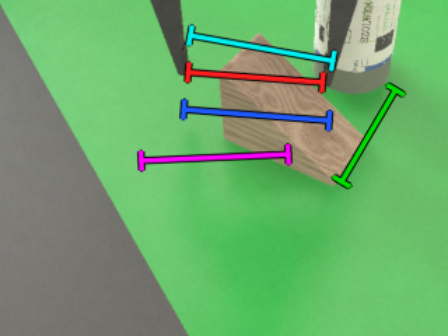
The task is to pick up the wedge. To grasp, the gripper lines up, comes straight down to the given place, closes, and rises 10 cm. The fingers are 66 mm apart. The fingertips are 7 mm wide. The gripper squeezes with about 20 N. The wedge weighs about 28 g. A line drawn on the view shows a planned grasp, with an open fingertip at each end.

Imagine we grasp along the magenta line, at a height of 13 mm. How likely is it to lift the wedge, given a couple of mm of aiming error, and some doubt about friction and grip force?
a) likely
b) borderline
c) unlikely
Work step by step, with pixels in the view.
Open fingertips: (141, 160) and (288, 154)
Way in: a finger hits the wedge at (291, 141).
Answer: c
